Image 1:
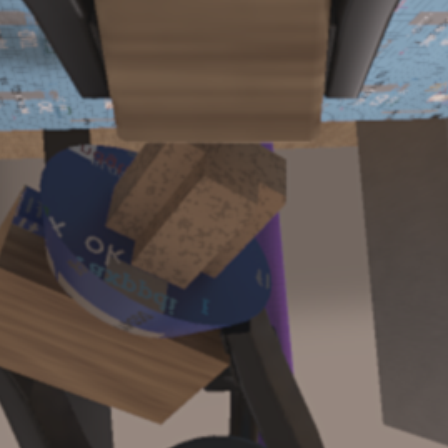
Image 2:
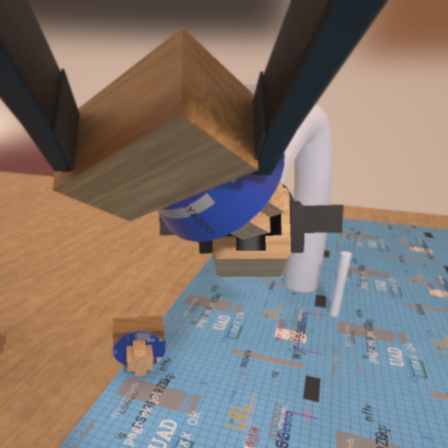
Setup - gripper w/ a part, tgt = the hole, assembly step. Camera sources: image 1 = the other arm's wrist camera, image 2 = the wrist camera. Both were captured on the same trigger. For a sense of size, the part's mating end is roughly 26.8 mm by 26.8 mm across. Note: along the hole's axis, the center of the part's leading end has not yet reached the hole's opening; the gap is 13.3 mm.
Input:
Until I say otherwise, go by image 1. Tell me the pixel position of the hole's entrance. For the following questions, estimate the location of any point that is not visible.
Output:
x=221, y=86

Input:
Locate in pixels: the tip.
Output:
x=234, y=148

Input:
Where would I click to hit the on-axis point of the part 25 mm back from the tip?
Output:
x=171, y=224

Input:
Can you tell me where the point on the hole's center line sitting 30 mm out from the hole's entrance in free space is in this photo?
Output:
x=225, y=208

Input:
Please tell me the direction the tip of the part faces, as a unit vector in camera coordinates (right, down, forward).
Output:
[0.56, -0.55, -0.62]

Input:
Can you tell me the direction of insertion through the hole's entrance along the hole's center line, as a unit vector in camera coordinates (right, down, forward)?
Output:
[0.00, -0.68, -0.74]

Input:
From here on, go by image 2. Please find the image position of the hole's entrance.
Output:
x=250, y=222

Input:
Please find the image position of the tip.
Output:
x=256, y=207

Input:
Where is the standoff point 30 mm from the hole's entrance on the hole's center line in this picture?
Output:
x=252, y=191

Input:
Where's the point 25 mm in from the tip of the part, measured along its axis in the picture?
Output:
x=221, y=186

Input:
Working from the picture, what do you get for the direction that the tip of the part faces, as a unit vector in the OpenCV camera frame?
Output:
[0.69, 0.21, 0.70]

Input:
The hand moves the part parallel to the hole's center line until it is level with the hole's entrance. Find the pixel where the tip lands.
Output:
x=255, y=220

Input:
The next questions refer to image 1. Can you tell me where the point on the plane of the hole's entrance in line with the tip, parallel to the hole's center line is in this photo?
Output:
x=233, y=89

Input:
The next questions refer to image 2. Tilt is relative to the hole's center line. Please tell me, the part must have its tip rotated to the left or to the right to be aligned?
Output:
To the left.

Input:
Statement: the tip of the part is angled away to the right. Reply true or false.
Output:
true

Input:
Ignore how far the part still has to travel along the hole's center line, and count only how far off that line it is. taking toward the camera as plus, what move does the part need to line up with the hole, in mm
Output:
+1 mm

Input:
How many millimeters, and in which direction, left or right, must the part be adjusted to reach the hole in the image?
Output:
2 mm, left

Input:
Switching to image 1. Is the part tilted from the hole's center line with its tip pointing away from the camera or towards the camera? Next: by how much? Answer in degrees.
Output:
3° towards

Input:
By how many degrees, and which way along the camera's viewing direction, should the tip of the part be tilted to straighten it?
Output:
3° away from the camera
